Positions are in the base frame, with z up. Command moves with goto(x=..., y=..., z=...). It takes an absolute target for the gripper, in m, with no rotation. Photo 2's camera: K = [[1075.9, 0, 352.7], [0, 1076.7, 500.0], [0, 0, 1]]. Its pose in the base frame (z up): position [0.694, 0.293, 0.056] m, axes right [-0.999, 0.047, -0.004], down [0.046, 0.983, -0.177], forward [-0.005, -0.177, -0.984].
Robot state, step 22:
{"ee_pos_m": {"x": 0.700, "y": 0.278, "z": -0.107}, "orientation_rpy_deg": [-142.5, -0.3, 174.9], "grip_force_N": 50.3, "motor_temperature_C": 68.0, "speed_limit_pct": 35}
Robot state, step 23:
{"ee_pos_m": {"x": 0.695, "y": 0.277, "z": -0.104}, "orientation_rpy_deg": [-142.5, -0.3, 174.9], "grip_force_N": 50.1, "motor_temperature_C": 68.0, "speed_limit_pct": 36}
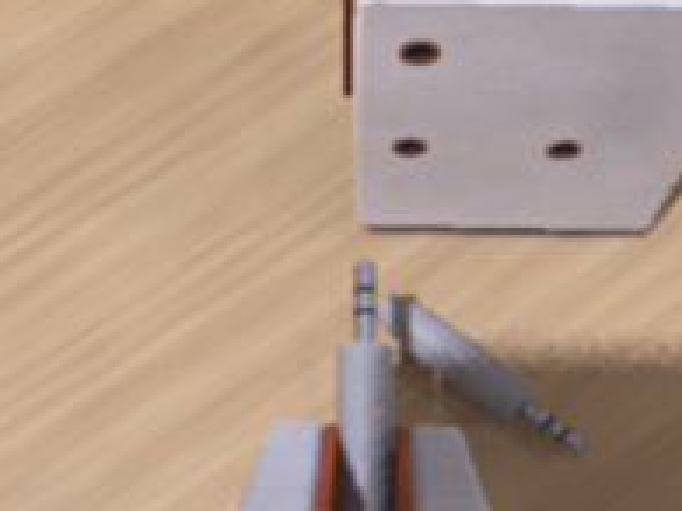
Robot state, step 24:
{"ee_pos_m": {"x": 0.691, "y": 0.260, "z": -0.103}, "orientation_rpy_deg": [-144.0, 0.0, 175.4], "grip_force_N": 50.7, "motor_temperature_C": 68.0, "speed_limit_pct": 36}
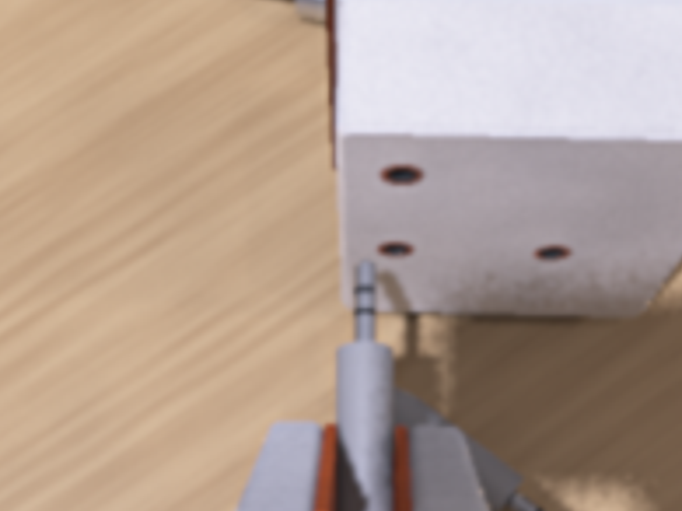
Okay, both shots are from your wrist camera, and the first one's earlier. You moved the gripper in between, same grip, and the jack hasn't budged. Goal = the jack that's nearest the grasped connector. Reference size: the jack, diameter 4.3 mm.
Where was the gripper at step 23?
{"x": 0.695, "y": 0.277, "z": -0.104}

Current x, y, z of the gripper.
{"x": 0.691, "y": 0.260, "z": -0.103}

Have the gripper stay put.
goto(x=0.691, y=0.260, z=-0.103)

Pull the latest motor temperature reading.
68.0 C
